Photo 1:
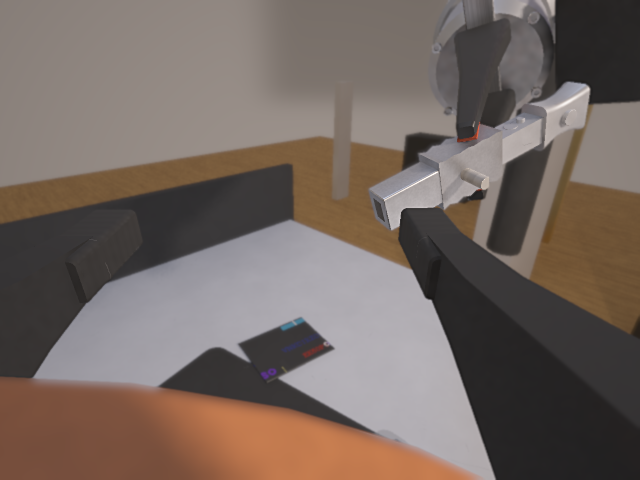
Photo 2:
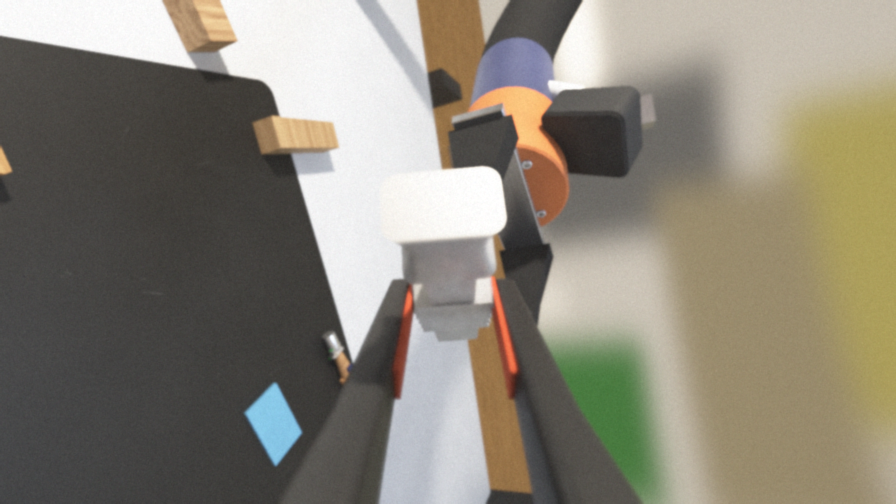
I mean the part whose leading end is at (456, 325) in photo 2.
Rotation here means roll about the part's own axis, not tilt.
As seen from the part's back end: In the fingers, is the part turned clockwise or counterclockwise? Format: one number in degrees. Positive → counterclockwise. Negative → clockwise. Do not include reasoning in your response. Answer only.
4.2

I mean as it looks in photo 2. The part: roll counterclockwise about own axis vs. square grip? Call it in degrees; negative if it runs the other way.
4.2

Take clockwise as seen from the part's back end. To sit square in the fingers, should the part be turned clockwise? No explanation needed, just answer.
yes
